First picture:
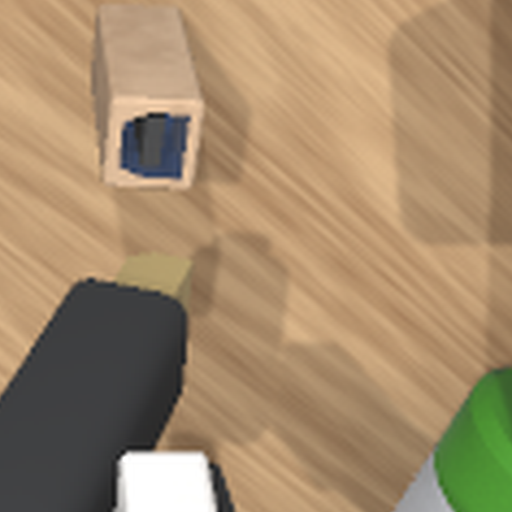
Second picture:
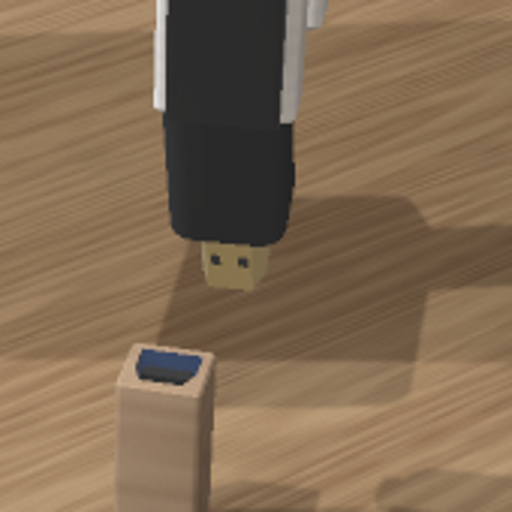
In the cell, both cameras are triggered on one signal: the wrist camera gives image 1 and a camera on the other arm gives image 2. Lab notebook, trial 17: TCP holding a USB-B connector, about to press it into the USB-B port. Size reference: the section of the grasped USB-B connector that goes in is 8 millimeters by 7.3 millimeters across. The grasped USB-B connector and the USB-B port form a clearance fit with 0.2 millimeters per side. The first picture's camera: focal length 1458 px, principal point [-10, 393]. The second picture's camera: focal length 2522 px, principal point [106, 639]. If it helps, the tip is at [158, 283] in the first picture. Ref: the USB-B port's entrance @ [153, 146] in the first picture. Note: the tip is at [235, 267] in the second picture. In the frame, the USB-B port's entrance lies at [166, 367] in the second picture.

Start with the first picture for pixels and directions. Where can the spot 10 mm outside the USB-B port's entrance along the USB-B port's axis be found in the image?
[161, 188]
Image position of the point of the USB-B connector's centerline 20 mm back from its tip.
[103, 383]
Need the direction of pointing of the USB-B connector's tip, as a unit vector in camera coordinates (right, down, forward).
[0.36, -0.55, 0.75]
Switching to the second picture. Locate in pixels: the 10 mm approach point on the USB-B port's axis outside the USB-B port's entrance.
[168, 301]
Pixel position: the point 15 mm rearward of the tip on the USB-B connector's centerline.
[232, 189]
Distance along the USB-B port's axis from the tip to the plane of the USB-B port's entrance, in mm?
16.3 mm
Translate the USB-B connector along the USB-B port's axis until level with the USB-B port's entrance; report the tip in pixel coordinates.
[229, 376]
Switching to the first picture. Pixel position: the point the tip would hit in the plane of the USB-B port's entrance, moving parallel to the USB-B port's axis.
[146, 209]
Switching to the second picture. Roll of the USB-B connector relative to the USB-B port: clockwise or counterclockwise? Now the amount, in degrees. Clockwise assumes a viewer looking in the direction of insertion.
3° counterclockwise
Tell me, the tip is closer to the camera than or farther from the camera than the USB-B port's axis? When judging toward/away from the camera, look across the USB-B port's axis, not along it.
closer
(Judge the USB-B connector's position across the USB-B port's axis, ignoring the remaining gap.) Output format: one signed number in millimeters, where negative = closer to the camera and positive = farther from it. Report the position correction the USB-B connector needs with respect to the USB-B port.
1.5
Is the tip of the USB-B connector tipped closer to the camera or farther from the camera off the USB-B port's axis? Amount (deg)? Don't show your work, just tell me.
21° farther
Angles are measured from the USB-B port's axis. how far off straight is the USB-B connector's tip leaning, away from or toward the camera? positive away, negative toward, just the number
+21°
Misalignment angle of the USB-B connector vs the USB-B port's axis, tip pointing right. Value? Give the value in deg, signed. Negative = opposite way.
3
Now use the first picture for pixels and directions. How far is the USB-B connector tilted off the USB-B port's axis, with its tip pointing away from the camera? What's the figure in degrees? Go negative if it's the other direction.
6
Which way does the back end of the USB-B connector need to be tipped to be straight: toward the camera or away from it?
The back end needs to be tipped away from the camera.
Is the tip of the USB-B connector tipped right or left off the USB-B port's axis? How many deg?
21° right
